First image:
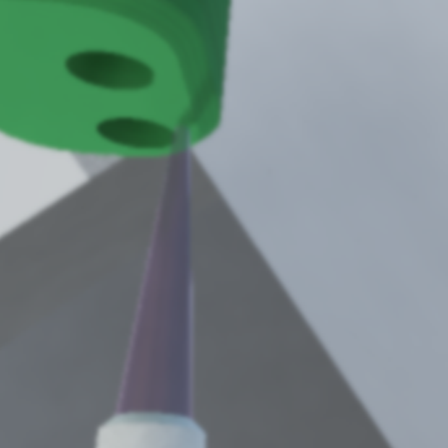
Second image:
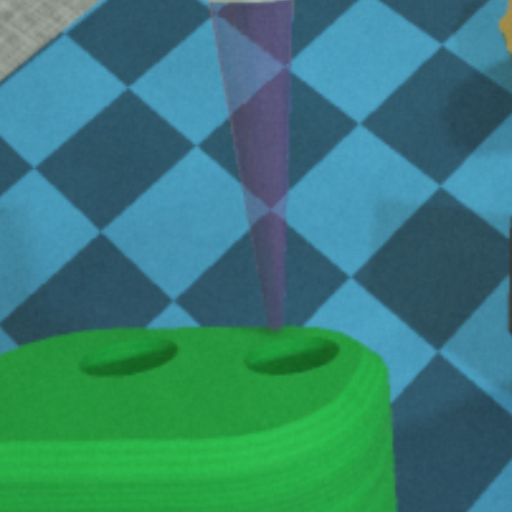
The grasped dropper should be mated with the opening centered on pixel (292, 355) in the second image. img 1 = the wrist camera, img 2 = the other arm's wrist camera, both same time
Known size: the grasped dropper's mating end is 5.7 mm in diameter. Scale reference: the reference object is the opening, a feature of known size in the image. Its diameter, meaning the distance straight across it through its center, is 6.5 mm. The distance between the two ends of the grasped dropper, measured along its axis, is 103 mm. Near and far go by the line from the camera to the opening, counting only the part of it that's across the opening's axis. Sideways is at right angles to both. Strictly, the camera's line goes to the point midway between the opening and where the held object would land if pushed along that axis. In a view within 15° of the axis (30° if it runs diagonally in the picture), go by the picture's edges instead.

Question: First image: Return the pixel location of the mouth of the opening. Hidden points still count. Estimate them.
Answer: [137, 133]
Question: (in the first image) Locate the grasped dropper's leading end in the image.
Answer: [182, 128]
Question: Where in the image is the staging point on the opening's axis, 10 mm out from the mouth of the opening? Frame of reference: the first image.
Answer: [125, 243]
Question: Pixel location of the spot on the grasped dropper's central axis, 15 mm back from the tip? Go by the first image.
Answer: [165, 298]
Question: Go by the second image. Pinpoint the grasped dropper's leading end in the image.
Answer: [275, 328]
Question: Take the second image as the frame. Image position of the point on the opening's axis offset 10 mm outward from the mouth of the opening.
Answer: [283, 221]
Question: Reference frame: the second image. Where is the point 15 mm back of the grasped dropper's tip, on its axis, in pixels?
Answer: [261, 133]
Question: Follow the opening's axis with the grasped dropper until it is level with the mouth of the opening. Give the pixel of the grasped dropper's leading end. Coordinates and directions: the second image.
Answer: [276, 332]
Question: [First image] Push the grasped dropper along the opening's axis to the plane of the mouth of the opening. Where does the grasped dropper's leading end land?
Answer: [182, 124]
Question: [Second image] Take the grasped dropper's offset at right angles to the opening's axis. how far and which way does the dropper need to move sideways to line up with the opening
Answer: 1.0 mm right
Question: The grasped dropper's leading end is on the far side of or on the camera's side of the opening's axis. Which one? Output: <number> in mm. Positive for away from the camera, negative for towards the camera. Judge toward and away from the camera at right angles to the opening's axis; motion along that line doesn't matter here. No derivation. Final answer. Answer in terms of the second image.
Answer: 4.7
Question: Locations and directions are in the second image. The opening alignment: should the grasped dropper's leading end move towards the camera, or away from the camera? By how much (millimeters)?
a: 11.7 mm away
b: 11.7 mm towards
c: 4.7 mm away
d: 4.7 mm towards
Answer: d
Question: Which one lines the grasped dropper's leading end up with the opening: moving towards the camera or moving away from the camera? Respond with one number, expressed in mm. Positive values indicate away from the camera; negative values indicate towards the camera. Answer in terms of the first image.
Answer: 3.3
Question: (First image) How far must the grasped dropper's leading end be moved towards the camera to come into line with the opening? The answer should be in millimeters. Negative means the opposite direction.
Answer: -3.3
